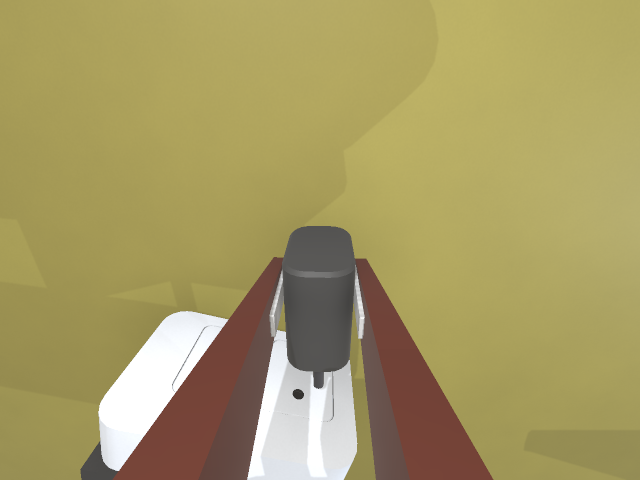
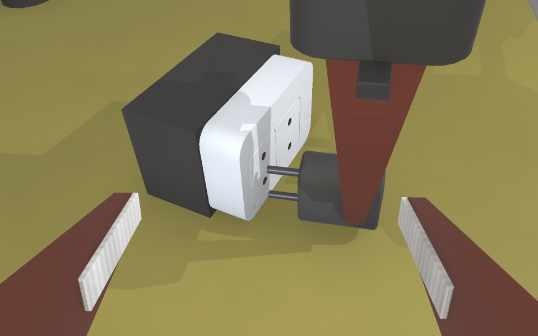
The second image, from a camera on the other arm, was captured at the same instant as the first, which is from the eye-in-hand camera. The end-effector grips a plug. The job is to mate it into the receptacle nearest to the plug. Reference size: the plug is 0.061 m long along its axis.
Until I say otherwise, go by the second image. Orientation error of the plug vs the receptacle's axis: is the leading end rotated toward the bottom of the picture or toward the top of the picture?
Down

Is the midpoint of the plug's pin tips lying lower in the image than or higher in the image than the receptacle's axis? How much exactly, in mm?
Lower, 6 mm

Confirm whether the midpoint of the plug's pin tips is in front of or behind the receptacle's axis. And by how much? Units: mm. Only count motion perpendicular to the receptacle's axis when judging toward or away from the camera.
In front, 4 mm

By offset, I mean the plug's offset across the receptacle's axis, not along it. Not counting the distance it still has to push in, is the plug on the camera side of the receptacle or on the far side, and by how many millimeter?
On the camera side, 4 mm.

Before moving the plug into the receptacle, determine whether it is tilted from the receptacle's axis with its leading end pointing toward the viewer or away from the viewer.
Toward

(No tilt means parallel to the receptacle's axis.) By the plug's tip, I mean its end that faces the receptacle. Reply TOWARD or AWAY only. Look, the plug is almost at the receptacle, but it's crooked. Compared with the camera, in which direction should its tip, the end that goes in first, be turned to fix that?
AWAY
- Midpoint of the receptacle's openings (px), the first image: [300, 375]
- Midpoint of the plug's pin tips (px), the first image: [319, 366]
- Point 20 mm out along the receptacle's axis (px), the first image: [310, 342]
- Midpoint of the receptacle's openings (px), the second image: [264, 168]
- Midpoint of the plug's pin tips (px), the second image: [268, 181]
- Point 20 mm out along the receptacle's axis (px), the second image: [296, 179]
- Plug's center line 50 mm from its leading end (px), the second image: [360, 192]
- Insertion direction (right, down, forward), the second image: [-0.89, -0.29, 0.35]
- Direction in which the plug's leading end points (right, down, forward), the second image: [-0.98, -0.11, 0.19]
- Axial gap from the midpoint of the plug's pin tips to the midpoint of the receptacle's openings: 6 mm
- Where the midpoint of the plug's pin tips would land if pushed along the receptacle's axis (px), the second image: [258, 178]
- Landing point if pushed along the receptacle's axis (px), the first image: [315, 376]

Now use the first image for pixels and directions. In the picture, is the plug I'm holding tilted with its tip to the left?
No

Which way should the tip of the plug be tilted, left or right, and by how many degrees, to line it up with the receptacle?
Left, 14 degrees

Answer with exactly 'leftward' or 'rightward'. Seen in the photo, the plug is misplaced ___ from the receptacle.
rightward

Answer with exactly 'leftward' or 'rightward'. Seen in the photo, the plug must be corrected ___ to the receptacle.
leftward

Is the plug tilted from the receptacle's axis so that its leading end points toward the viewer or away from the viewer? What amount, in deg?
Away, 4 deg

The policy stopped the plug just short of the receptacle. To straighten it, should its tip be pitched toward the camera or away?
Its tip should be pitched toward the camera.
